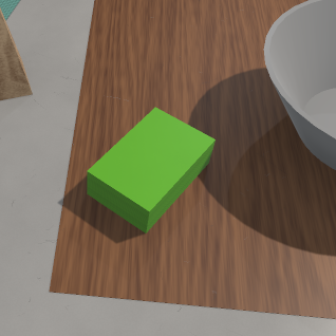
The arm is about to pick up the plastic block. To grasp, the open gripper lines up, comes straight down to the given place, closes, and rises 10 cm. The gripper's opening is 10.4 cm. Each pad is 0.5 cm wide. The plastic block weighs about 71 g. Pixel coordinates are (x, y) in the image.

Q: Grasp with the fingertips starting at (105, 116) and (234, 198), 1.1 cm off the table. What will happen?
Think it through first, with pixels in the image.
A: Way in: clear.
The fingers overlap it by 1.2 cm from their tips.
Width at the pads: 4.6 cm
Once gripped, the pads press on it head-on.
Weight: about 71 g
Center of mass: (150, 167), 1.5 cm horizontally from the middle of where it's gripped
The pads can hold that.
Answer: It's held firmly, and lifts cleanly.
